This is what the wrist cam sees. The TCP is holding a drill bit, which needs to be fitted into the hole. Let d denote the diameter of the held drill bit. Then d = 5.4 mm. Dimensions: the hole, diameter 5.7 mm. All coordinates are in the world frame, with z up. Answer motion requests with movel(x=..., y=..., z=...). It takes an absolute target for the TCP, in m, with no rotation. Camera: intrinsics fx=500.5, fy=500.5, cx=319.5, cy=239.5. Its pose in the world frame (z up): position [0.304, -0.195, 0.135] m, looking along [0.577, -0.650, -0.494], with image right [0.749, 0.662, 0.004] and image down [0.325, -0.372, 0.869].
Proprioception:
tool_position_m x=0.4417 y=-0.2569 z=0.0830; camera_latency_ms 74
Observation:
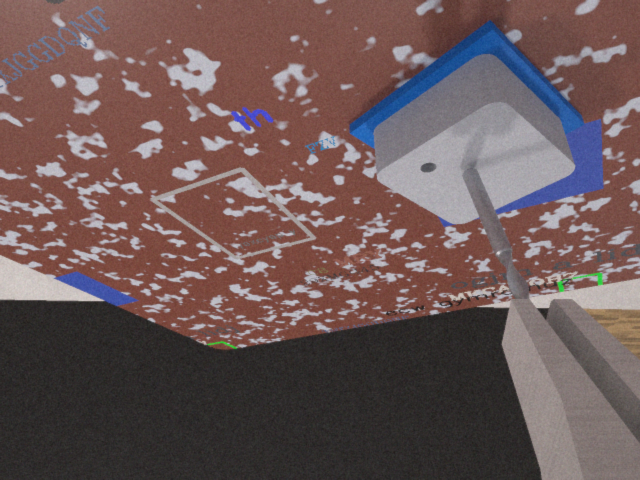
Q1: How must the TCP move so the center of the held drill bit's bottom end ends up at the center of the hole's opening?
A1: movel(x=0.4312, y=-0.2663, z=0.0809)
